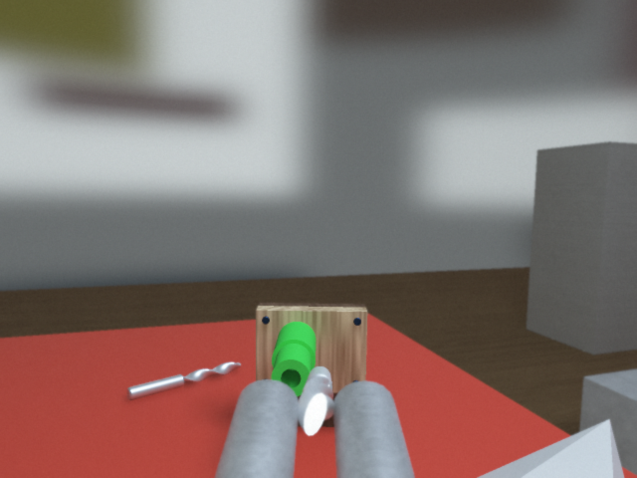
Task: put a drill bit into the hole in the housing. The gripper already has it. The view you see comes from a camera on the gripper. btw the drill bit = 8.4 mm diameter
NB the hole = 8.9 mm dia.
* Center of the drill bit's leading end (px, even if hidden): [319, 377]
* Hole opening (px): [290, 378]
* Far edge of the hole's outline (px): [290, 388]
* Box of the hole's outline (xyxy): [280, 368, 300, 388]
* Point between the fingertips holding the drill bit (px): [316, 401]
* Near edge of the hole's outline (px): [291, 368]
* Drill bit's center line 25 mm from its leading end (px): [319, 384]
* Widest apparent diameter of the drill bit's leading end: 18 px
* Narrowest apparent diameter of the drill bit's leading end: 18 px
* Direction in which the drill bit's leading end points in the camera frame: [0.01, 0.21, 0.98]
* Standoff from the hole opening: 26.9 mm
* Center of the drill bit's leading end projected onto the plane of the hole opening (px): [319, 353]
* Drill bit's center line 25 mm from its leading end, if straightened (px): [320, 408]
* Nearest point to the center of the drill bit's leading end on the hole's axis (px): [286, 406]

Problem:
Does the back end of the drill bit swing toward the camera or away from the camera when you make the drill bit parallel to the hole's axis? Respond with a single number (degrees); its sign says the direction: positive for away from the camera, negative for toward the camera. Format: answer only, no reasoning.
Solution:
17

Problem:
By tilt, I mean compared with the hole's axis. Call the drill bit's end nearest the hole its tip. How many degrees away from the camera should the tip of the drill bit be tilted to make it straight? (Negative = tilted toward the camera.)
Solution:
-17°

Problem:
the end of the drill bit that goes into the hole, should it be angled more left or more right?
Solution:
left

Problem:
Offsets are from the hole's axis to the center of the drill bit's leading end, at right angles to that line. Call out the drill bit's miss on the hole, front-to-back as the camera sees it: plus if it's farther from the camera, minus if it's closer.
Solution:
-12.6 mm

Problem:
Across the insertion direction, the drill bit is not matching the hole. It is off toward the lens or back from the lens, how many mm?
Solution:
Toward the lens, 12.6 mm.
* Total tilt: 18°
